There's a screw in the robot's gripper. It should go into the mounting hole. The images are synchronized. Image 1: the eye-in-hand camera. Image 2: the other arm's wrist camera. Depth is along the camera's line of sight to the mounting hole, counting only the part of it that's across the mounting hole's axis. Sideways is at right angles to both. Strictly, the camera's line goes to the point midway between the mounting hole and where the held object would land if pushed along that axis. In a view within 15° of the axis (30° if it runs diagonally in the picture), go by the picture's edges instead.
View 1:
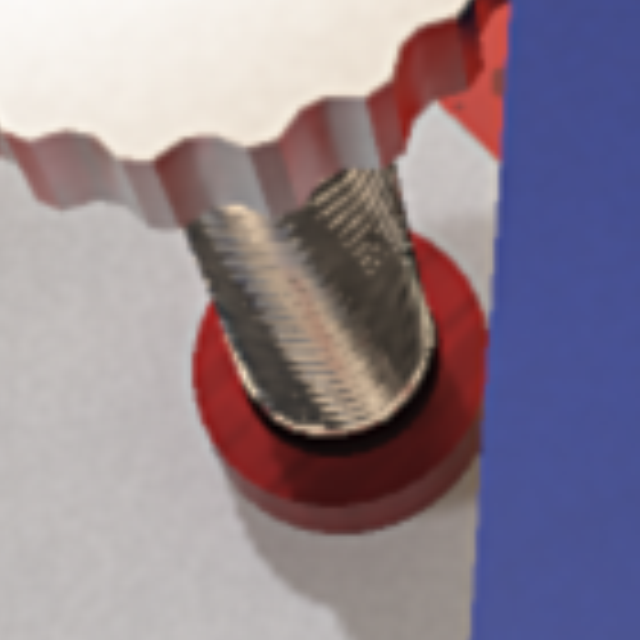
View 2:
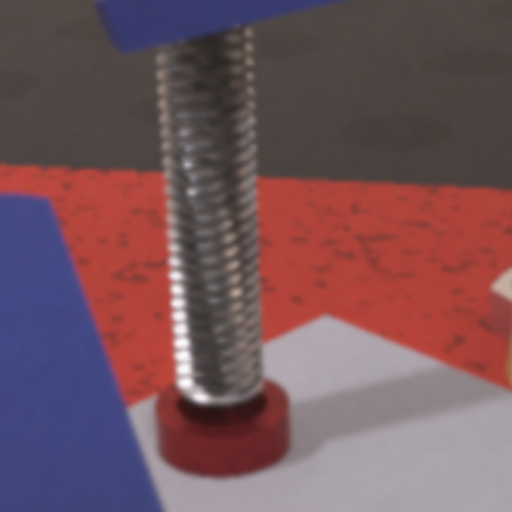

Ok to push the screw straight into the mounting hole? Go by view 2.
Yes. It's lined up and straight, so slide it straight in.
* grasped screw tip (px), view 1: [335, 342]
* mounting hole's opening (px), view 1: [341, 358]
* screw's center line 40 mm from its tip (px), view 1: [233, 10]
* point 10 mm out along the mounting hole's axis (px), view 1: [321, 292]
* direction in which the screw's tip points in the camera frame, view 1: [-0.02, 0.52, 0.86]
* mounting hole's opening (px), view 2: [221, 402]
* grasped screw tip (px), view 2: [220, 383]
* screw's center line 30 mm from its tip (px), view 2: [207, 129]
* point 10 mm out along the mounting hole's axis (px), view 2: [217, 322]
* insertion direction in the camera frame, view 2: [0.05, 0.93, 0.36]
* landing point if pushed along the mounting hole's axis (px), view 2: [221, 403]
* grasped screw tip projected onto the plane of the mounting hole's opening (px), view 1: [339, 358]
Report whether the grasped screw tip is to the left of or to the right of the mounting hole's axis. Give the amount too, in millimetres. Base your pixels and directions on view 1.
left, 0.1 mm
